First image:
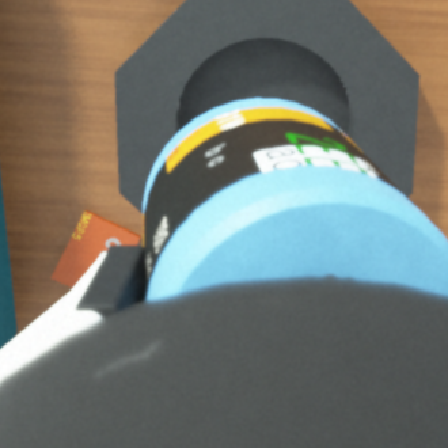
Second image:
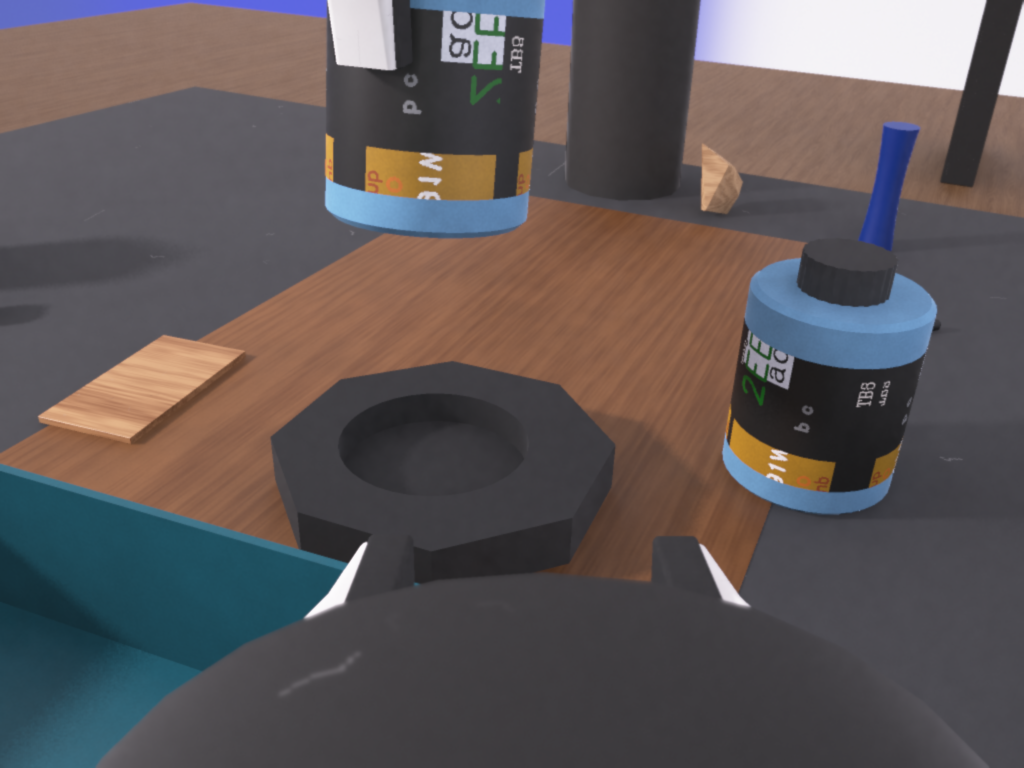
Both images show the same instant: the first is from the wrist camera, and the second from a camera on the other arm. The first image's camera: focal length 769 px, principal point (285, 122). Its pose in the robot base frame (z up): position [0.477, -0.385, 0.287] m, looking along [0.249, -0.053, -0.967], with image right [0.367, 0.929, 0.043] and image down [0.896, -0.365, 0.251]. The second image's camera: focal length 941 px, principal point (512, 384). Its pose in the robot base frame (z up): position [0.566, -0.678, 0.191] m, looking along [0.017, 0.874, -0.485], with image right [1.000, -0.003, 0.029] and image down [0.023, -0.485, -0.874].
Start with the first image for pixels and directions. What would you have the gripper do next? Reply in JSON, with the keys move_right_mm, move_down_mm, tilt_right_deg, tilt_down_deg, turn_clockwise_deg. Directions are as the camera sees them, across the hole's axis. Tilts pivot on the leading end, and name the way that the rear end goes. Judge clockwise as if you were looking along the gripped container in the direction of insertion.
{"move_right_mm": 3.3, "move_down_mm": -0.3, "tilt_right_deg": -8, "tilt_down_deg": 0, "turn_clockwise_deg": 0}
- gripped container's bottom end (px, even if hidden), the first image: (258, 207)
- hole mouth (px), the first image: (265, 126)
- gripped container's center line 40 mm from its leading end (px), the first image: (286, 274)
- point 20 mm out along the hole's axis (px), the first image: (266, 141)
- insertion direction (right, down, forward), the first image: [-0.04, -0.25, 0.97]
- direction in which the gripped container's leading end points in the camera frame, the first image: [-0.18, -0.25, 0.95]
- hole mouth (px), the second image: (434, 440)
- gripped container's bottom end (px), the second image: (427, 216)
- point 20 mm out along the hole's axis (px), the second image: (433, 389)
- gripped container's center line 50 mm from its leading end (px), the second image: (435, 37)
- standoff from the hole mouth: 80.4 mm
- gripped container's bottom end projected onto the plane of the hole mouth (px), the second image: (430, 445)
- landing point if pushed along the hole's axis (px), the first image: (255, 127)
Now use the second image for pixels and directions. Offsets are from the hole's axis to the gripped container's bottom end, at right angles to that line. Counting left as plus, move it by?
-1.2 mm
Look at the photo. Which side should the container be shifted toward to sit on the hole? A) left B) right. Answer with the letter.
B
